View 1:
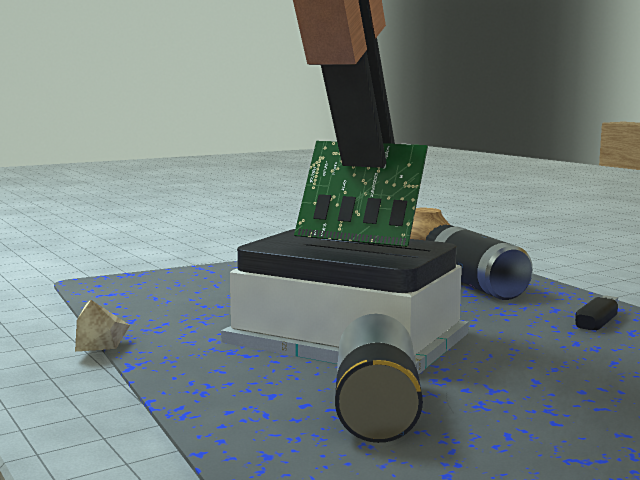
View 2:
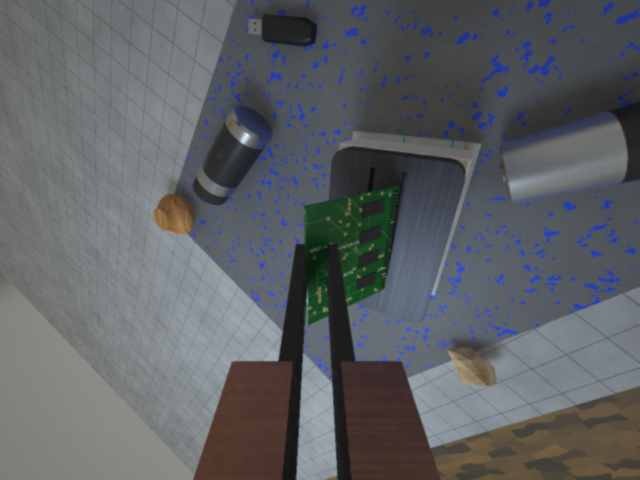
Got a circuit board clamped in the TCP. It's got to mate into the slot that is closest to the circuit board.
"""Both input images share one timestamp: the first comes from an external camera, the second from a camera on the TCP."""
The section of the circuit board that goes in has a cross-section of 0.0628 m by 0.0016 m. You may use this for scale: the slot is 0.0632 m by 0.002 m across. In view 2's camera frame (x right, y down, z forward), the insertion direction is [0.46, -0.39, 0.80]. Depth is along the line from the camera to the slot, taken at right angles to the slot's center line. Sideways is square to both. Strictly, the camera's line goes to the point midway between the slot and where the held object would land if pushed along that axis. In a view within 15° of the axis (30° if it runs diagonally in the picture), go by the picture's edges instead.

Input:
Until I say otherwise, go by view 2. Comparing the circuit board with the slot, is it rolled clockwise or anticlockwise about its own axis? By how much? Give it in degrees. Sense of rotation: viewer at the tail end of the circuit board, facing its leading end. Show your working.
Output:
Across its leading end, its midline runs from (384, 287) to (397, 188)
Matched to the slot, that would run from (382, 285) to (399, 189)
So it's rolled about 3° anticlockwise
So: anticlockwise, 3°
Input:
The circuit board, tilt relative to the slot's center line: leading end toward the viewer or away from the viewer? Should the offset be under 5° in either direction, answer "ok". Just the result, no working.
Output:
toward
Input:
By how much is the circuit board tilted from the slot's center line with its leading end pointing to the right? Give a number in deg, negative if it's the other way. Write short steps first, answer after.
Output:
Leading end at (390, 242)
50 mm back along its center line: (314, 269)
If it were straight, that would be at (360, 291)
The difference has a component of 53.3 px to the left
At about 2.32 px/mm, that's 53.3 / 2.32 = 23.0 mm
Its tail end leans asin(23.0 / 50) = 27° that way, so its leading end points to the right
So: 27
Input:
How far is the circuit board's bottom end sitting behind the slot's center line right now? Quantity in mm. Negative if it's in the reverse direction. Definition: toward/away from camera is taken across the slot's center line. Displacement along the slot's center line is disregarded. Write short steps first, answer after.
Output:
View 2: leading end at (390, 242), slot at (394, 229)
View 1: leading end at (349, 241), slot at (359, 250)
Let g be the gap along the axis, d the offset away from view 2's camera, and s the offset to the right in view 2
s ≈ 1.6 mm
In view 2 it looks 6.9 mm out along the axis: 0.43 g + 0.9 d - 0.01 s = 6.9
In view 1 it looks 4.8 mm out along the axis: 0.98 g + 0.15 d - 0.15 s = 4.8
Solving: g = 4.3 mm, d = 5.6 mm
So: 5.6
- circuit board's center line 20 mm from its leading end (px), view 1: (357, 204)
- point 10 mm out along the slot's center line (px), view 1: (359, 231)
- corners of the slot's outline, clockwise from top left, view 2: (402, 174), (406, 174), (386, 276), (383, 275)
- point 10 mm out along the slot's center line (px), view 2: (389, 236)
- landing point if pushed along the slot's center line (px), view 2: (391, 238)
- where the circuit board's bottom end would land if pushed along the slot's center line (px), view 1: (349, 249)
